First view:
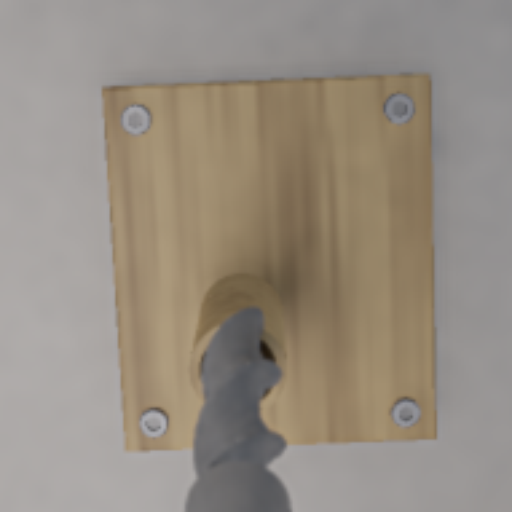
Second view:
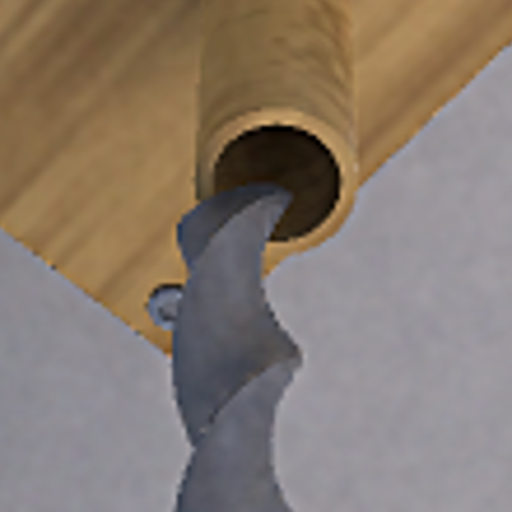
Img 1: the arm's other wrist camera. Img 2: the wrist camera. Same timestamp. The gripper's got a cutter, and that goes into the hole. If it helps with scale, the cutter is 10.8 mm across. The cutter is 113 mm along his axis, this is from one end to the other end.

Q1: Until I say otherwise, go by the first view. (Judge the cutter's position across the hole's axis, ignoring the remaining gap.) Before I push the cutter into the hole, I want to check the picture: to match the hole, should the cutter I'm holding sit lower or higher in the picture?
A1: lower
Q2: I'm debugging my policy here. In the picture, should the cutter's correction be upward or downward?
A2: Downward
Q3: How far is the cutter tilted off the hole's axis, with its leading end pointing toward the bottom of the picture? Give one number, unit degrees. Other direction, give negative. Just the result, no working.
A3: -3
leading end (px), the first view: (243, 339)
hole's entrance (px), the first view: (238, 370)
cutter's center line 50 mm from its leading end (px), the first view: (239, 464)
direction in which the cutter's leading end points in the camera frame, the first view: [-0.01, -0.25, 0.97]
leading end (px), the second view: (232, 215)
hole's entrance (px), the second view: (276, 184)
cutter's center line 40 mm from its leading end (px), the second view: (241, 469)
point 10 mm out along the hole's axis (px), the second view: (275, 244)
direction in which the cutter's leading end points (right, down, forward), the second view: [0.00, -0.68, 0.74]
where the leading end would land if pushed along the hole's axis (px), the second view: (232, 213)
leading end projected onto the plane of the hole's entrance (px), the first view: (243, 339)
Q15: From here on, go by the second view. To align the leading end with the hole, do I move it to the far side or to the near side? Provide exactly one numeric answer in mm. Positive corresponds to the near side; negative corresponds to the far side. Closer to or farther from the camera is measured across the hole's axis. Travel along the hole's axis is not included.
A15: 2.9
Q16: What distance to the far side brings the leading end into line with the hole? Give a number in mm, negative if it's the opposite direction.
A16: -2.9
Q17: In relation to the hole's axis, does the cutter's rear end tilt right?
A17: yes
